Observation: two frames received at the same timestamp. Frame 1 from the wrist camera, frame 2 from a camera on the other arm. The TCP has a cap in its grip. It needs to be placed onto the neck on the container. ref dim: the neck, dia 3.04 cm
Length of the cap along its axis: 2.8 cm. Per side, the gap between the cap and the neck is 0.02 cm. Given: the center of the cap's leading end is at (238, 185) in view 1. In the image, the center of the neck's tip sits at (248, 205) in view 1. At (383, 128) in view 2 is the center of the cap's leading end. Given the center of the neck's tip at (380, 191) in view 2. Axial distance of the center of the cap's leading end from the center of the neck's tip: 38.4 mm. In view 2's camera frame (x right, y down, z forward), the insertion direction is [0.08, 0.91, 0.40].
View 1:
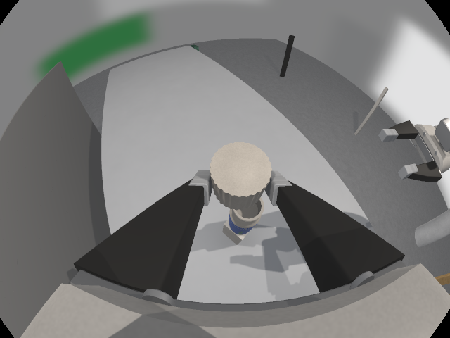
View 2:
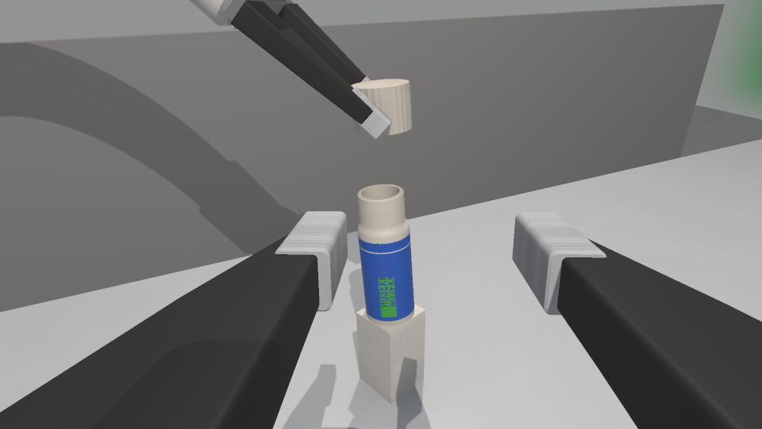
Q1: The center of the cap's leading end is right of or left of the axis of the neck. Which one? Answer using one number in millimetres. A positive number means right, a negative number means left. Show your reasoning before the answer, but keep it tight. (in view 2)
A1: Leading end at (383, 128), neck at (380, 191)
Gap along the axis ≈ 38.4 mm
Pushed straight on, it lands at (387, 185)
Its miss has a component of 8.0 px right
Scale that way ≈ 1.51 px/mm
Offset = 8.0 / 1.51 = 5.3 mm
=> 5.3
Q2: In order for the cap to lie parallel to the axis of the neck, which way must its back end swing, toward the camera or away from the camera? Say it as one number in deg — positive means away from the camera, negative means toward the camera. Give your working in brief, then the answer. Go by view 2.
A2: If it were straight, the cap would be seen about 77° from end-on
It's seen about 77° from end-on
Its back end leans 77 - 77 = 0°
=> 0
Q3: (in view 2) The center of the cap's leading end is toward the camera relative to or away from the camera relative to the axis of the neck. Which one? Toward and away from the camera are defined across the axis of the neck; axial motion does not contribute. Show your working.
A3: View 2: leading end at (383, 128), neck at (380, 191)
View 1: leading end at (238, 185), neck at (248, 205)
Let g be the gap along the axis, d the offset away from view 2's camera, and s the offset to the right in view 2
s ≈ 5.3 mm
In view 2 it looks 39.9 mm out along the axis: 0.94 g + 0.35 d = 39.9
In view 1 it looks -12.5 mm across the axis (right is positive): -0.86 d - 0.5 s = -12.5
Solving: g = 38.2 mm, d = 11.5 mm
=> away
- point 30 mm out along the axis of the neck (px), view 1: (252, 194)
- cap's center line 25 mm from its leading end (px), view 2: (380, 88)
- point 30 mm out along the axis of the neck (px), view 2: (376, 146)
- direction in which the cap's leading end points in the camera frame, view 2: [0.08, 0.91, 0.41]
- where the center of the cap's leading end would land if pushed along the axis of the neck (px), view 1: (235, 201)
